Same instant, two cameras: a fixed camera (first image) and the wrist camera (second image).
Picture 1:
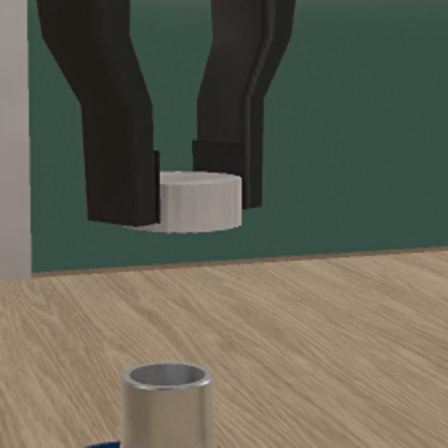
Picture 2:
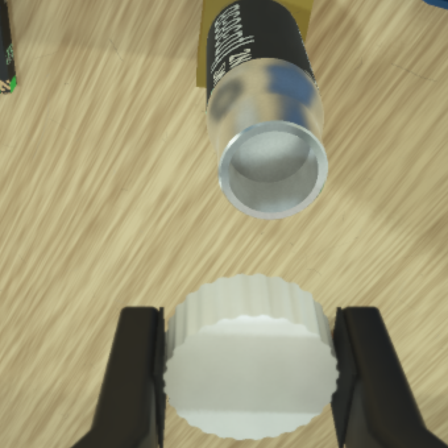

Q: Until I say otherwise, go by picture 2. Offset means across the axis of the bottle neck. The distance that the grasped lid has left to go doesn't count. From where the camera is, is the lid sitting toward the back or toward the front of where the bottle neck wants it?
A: back

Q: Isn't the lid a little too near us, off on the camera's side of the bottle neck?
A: No

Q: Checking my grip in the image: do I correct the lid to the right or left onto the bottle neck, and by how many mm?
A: Right, 9.4 mm

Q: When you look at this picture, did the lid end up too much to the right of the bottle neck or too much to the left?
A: left

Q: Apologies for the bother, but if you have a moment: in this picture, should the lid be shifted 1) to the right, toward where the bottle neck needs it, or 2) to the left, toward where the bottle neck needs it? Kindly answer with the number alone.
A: 1
